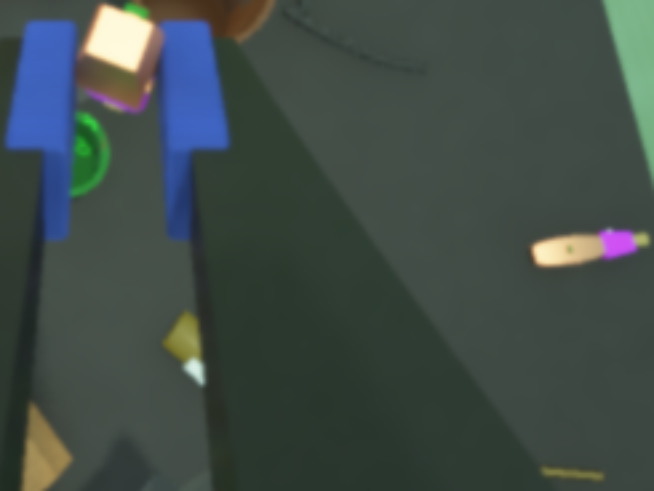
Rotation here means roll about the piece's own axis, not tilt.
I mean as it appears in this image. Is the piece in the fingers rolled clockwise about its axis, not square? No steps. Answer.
yes

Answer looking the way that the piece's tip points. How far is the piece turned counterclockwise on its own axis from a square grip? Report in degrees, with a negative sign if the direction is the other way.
-21.2
